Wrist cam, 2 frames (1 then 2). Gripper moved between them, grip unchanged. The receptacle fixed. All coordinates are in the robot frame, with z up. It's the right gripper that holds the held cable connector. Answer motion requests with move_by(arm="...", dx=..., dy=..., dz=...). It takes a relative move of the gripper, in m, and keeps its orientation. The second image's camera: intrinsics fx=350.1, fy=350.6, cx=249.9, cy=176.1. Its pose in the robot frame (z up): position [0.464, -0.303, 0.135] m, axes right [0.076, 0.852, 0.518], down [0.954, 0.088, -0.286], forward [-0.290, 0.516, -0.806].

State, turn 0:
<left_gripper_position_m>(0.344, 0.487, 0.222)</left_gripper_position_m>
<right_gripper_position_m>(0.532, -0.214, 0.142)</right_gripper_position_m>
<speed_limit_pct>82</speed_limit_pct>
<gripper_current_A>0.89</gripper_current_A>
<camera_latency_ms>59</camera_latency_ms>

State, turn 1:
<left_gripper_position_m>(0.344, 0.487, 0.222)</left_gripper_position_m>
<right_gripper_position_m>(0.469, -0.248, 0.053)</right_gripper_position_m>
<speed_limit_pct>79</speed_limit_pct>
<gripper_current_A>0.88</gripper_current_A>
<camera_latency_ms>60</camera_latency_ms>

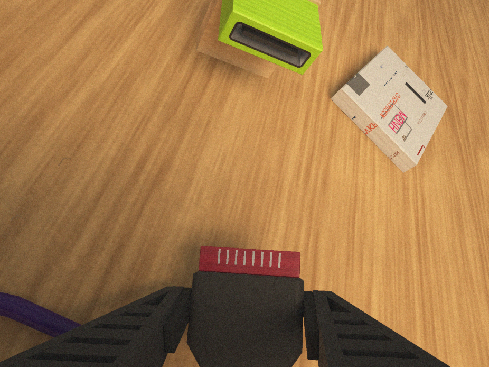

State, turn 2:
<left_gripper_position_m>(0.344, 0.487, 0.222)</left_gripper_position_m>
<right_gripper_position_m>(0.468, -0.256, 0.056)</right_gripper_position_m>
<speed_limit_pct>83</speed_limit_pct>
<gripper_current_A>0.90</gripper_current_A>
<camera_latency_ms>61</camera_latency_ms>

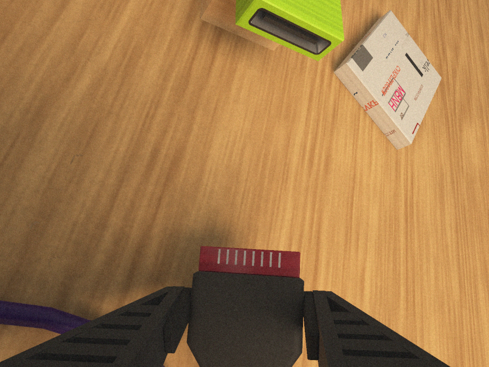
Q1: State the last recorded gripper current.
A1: 0.90 A
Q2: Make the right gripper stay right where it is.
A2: move_by(arm="right", dx=0.000, dy=0.000, dz=0.000)
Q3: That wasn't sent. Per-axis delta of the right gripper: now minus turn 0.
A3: (-0.064, -0.042, -0.086)
